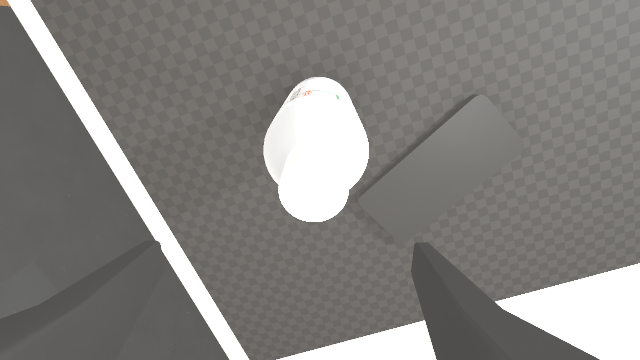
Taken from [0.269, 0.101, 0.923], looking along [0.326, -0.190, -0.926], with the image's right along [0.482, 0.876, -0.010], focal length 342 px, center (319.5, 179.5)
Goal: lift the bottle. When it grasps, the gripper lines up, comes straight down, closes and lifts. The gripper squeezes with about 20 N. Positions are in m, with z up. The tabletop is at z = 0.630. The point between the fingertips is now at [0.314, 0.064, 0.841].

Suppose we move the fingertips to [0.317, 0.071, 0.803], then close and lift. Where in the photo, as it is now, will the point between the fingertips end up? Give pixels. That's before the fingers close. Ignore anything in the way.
[315, 197]

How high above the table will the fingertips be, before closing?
0.173 m

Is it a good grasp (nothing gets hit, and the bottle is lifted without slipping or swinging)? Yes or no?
No

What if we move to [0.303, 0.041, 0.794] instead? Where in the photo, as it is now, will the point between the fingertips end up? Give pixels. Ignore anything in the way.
[237, 194]

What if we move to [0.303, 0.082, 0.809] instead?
[324, 160]
